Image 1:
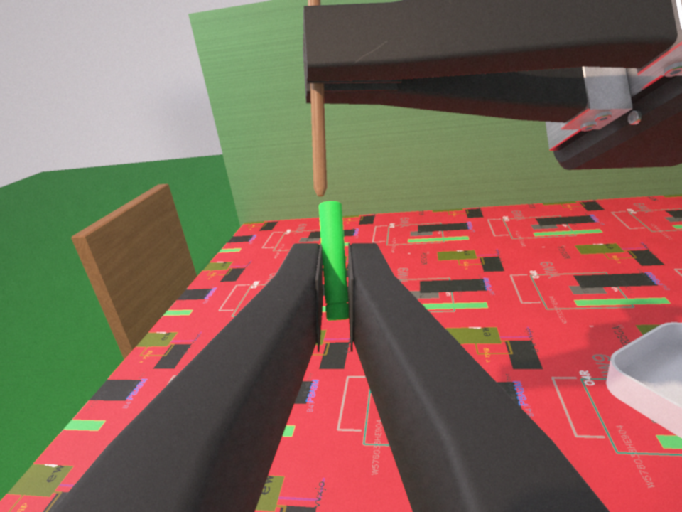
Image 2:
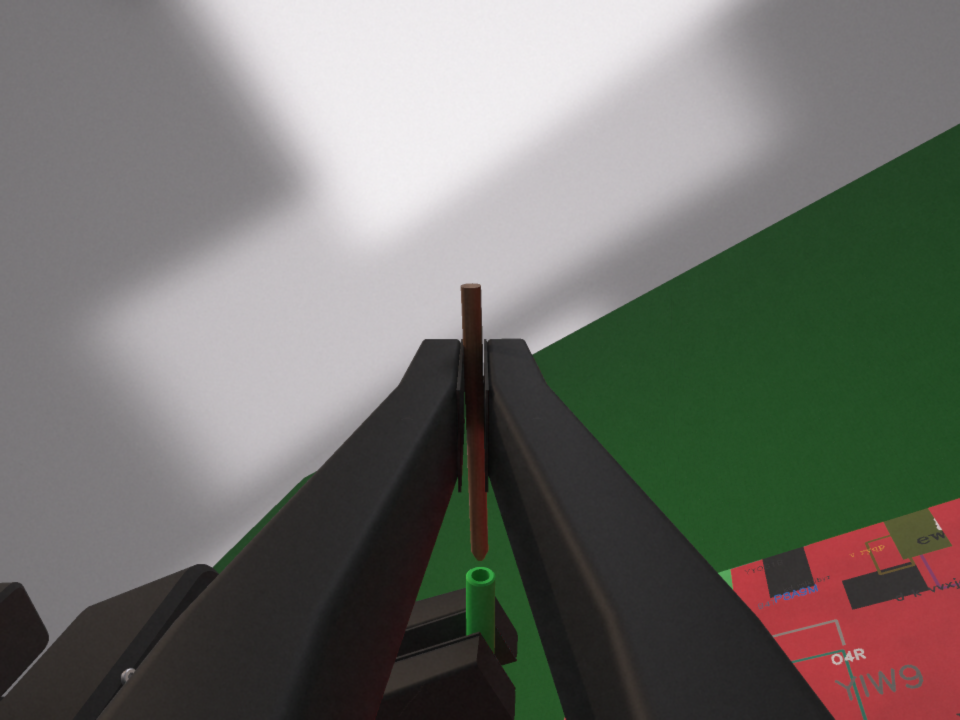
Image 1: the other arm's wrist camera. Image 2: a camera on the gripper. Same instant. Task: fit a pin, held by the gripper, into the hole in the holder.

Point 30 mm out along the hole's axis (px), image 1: (324, 108)
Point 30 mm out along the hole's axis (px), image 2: (480, 459)
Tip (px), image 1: (320, 195)
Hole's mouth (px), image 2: (480, 575)
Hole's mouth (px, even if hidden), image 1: (330, 203)
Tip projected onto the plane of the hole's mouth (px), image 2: (480, 567)
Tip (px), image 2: (479, 558)
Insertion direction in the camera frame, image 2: [0.00, 0.95, 0.32]
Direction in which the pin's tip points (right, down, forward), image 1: [0.04, 0.99, -0.11]
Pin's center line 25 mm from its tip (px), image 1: (318, 115)
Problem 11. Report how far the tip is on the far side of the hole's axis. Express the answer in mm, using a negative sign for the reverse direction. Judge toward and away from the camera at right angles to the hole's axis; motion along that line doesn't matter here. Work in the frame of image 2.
2.7
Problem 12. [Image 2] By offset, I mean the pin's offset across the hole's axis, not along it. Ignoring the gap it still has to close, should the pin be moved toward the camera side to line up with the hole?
Yes
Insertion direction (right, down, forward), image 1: [0.07, 0.99, -0.13]
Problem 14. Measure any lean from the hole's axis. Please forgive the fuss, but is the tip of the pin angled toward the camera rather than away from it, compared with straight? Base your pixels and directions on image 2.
No
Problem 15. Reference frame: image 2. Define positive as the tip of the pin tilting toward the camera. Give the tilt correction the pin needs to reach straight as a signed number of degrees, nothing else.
2
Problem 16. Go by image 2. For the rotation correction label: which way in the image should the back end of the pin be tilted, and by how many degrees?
Right, 2°
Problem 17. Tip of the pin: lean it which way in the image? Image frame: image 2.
Left
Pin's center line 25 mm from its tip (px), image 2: (476, 464)
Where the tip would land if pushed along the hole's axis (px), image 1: (321, 204)
